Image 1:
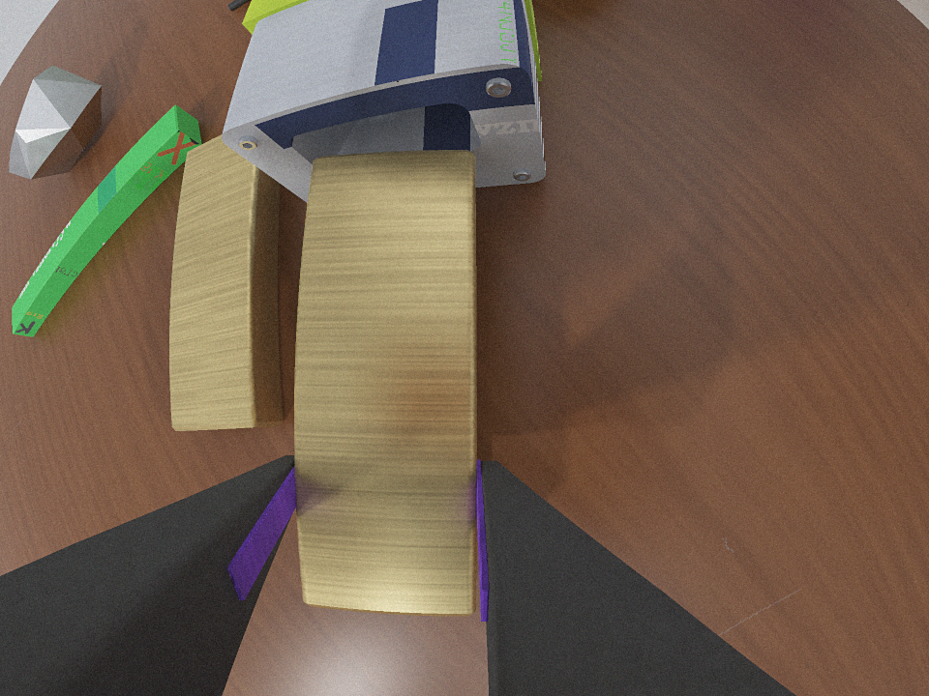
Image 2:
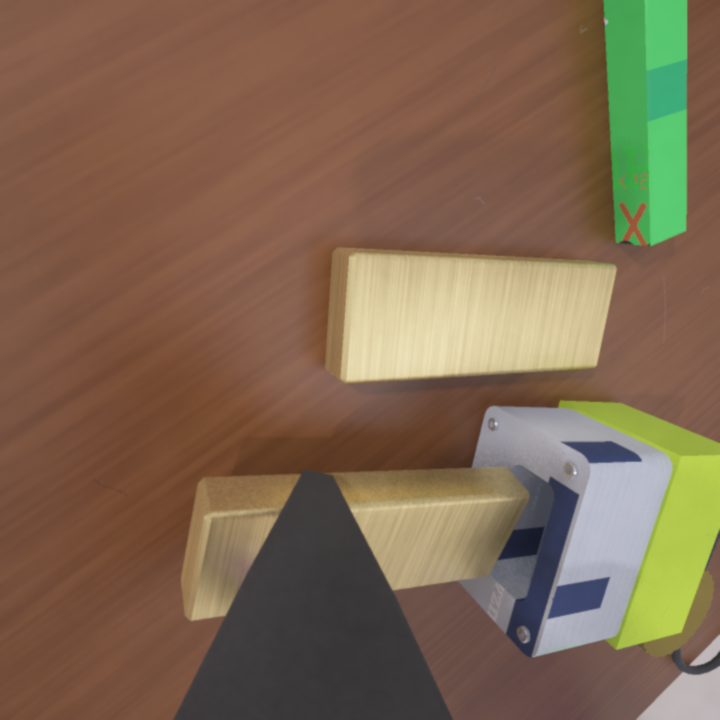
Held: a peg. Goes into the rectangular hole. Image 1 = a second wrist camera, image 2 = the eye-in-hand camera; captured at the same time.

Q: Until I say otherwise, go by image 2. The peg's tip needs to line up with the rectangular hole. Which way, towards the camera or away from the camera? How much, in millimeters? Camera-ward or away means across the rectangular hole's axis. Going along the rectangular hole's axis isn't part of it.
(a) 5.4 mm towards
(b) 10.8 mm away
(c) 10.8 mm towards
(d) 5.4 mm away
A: a
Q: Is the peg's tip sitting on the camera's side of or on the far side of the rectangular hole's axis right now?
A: far side
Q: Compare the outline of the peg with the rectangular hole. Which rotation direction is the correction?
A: Counterclockwise
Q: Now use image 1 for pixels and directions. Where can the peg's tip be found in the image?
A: (395, 164)
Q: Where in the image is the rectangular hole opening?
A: (383, 141)
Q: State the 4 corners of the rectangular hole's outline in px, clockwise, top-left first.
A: (282, 139), (464, 100), (484, 150), (324, 175)
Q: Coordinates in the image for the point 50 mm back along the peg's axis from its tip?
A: (387, 404)
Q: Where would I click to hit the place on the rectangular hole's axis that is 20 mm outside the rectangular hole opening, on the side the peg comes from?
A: (377, 230)
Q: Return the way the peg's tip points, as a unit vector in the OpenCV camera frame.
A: [0.00, -0.99, 0.11]
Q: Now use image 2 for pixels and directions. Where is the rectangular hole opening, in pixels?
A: (518, 532)
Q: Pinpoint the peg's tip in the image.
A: (498, 521)
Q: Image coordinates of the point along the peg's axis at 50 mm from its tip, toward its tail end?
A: (350, 535)
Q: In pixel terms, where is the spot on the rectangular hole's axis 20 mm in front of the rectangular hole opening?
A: (464, 538)
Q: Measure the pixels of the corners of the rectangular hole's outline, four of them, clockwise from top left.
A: (513, 460), (557, 488), (523, 607), (485, 569)
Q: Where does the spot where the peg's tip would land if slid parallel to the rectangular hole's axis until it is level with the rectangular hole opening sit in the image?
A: (504, 521)
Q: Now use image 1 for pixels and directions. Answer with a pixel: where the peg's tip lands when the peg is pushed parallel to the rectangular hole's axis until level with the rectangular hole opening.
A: (396, 156)
